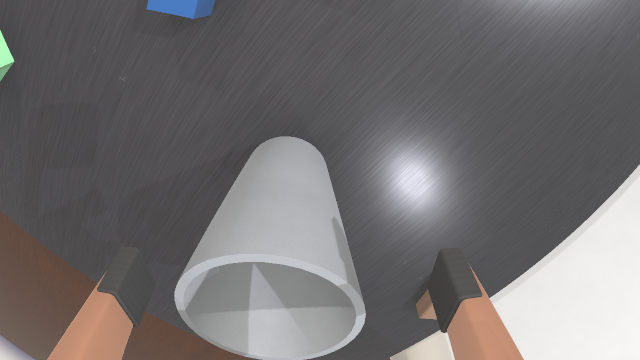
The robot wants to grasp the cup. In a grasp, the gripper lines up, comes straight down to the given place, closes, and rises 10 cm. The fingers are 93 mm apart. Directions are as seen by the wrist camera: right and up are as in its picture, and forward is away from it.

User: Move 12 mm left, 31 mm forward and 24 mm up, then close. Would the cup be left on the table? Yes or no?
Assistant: Yes

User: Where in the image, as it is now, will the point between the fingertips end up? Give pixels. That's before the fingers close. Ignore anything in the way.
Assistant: (262, 191)
